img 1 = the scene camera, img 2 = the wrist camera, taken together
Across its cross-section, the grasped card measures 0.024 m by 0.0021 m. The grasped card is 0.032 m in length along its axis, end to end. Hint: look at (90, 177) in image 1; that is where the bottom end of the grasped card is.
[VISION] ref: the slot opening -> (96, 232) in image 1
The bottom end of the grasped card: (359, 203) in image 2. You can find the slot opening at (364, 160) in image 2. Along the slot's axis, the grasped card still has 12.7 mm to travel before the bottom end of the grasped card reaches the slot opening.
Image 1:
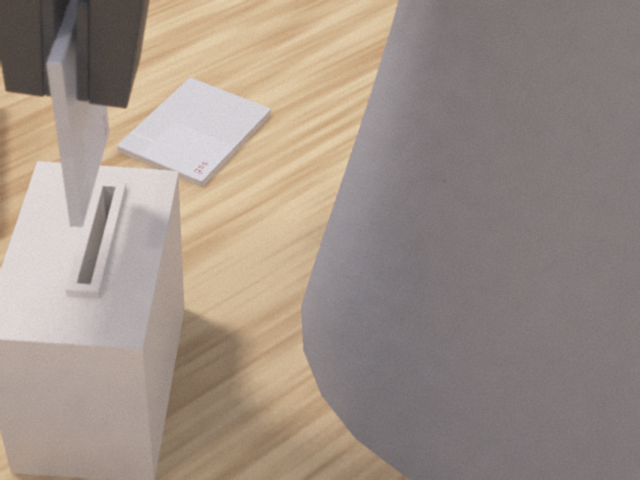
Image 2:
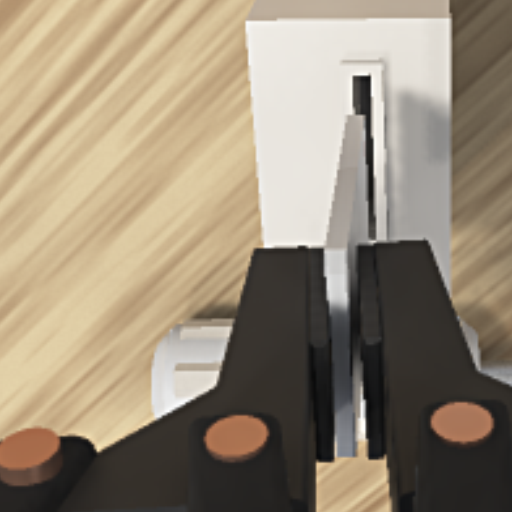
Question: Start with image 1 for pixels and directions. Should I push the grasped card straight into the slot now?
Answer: Yes. It's lined up and straight, so guide it straight in.
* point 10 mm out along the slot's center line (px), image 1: (91, 190)
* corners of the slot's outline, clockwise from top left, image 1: (102, 185), (116, 186), (90, 284), (76, 283)
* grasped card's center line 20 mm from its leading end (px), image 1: (79, 80)
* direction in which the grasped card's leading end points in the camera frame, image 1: [-0.05, 0.71, 0.70]
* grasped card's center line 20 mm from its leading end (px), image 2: (349, 291)
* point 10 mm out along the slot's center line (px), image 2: (360, 194)
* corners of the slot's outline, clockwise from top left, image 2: (351, 75), (370, 75), (376, 239), (358, 239)
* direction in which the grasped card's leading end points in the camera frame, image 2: [0.04, -0.40, 0.92]
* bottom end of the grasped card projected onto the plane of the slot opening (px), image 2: (364, 159)
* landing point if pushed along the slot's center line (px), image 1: (97, 232)
